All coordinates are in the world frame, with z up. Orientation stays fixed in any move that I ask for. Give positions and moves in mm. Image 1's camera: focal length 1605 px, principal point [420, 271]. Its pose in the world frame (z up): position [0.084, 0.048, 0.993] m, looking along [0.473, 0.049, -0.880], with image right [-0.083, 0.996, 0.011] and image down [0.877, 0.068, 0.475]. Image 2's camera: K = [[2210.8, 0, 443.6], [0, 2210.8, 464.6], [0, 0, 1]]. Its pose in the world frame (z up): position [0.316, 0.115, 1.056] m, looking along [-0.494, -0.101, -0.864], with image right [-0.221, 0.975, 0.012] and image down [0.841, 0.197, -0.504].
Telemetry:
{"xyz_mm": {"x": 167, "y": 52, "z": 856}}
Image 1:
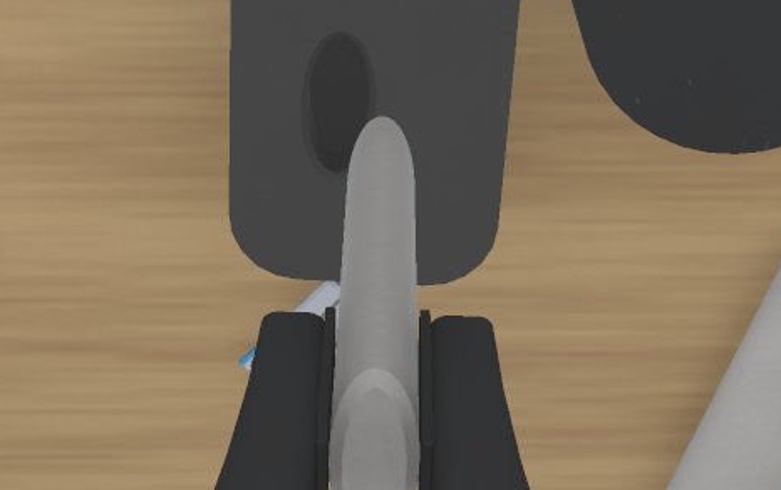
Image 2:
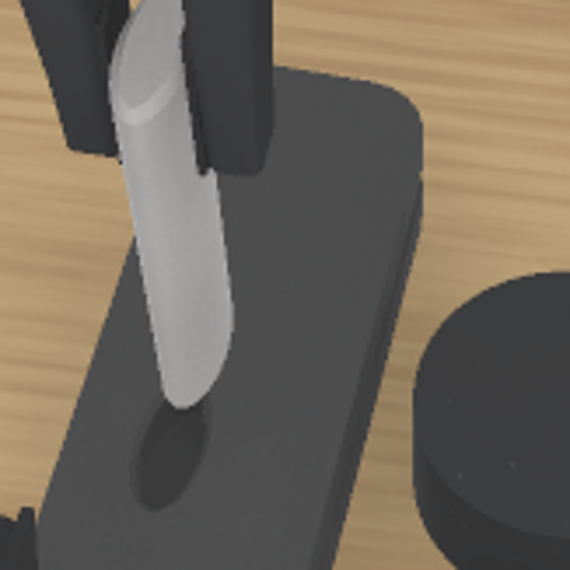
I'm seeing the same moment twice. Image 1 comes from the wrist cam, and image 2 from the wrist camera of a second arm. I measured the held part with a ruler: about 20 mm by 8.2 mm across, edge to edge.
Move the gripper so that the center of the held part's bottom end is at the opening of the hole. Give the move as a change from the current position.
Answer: {"x": 1, "y": -6, "z": -26}
